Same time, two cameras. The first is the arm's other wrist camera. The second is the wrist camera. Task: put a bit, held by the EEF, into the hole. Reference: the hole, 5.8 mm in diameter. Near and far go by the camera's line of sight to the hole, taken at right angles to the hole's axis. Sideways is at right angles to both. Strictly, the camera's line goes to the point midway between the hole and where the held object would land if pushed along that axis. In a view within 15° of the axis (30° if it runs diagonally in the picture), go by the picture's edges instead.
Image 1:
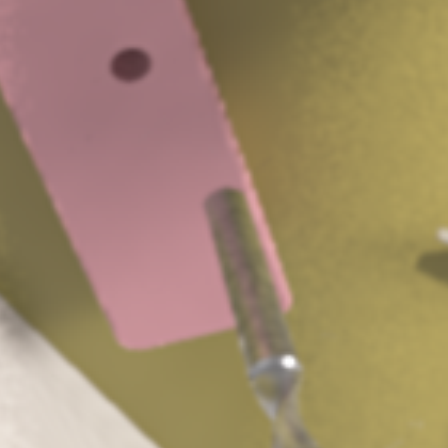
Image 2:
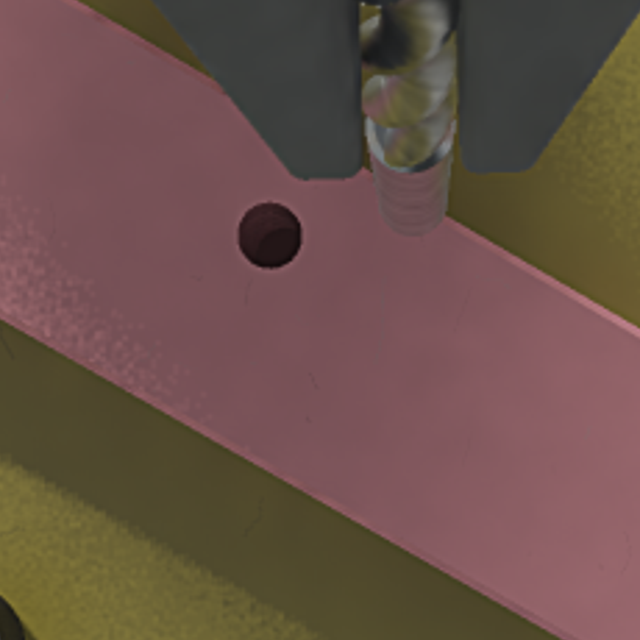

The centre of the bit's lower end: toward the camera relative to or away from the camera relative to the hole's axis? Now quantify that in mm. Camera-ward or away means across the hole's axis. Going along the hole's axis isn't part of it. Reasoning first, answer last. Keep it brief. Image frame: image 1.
Leading end at [224, 201], hole at [130, 65]
Gap along the axis ≈ 22.5 mm
Pushed straight in, it lands at [198, 111]
Its miss has a component of 61.3 px away from the camera
Scale that way ≈ 5.78 px/mm
Offset = 61.3 / 5.78 = 10.6 mm
So: away, 10.6 mm
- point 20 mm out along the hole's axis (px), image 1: [147, 140]
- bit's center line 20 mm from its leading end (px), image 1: [253, 299]
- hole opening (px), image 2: [269, 235]
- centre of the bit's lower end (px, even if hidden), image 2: [412, 202]
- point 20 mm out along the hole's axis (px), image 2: [249, 205]
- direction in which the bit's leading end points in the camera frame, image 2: [0.02, -0.15, 0.99]
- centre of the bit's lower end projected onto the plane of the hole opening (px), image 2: [413, 236]
